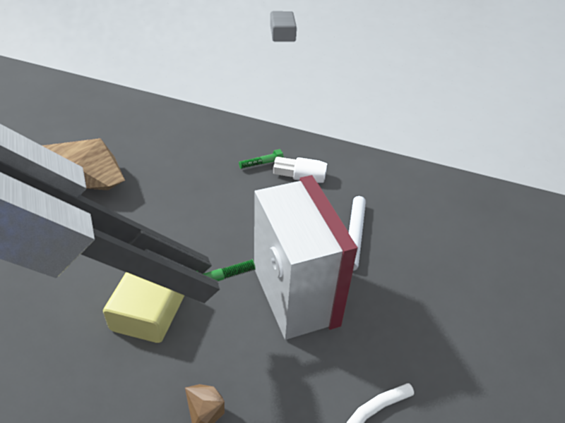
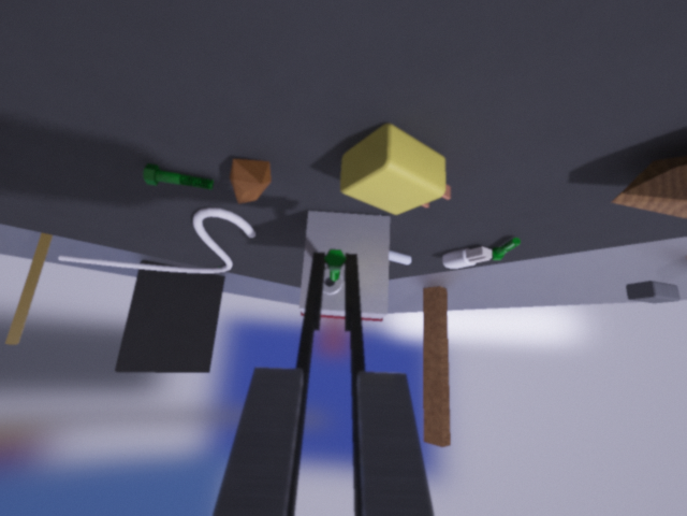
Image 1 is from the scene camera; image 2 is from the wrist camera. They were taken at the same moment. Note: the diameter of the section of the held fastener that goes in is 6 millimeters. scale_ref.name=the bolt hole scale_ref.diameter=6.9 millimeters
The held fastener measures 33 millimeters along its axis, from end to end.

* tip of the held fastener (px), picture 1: [253, 264]

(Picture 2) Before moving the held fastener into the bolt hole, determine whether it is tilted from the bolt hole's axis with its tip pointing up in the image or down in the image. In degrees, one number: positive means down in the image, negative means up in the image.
3

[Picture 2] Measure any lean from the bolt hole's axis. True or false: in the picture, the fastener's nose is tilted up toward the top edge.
False
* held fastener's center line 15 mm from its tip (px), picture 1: [225, 273]
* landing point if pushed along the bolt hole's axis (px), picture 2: [334, 279]
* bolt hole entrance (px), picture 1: [273, 262]
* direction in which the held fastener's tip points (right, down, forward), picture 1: [0.93, -0.26, 0.25]
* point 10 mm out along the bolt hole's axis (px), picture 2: [329, 277]
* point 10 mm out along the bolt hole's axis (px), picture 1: [254, 267]
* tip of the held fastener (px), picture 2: [334, 276]

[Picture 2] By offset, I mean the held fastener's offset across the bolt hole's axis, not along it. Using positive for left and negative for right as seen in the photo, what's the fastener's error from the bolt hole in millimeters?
-3 mm

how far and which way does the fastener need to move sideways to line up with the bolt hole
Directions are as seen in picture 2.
3 mm left
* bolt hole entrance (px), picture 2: [329, 281]
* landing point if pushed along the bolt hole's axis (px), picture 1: [271, 260]

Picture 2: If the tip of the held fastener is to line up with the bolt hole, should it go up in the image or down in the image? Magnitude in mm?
1 mm down
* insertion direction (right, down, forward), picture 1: [0.94, -0.22, 0.28]
